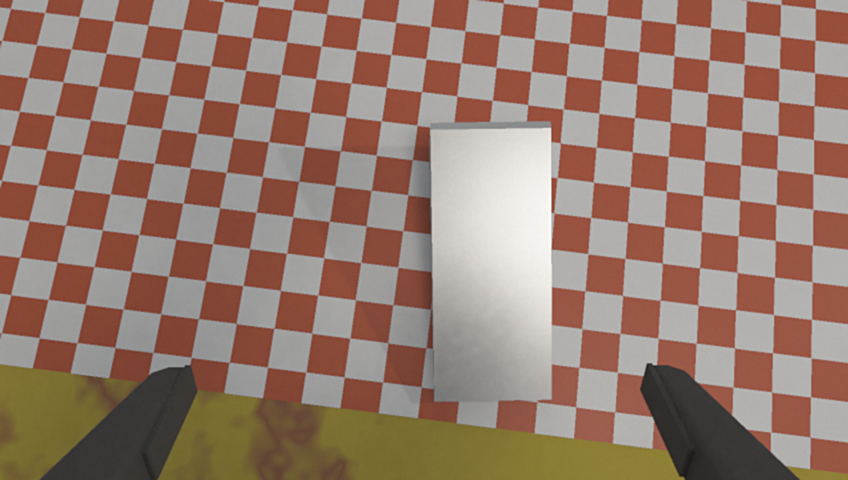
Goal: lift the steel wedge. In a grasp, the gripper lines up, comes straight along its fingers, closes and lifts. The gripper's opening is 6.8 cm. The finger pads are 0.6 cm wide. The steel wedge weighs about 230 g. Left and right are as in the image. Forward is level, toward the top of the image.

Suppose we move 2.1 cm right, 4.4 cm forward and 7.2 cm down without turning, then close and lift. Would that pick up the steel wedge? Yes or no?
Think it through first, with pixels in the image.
Open fingertips: [374, 203] and [610, 202]
Their height above the table: 1.0 cm
Way in: clear.
The fingers overlap it by 0.8 cm from their tips.
Width at the pads: 3.2 cm
Once gripped, the pads press on it head-on.
Weight: about 230 g
Center of mass: [488, 232]
The pads can hold that.
Answer: Yes

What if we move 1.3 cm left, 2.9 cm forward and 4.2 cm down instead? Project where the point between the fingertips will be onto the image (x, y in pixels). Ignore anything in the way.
[363, 237]

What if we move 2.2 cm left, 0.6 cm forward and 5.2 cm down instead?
[326, 337]

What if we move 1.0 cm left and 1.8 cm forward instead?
[353, 260]
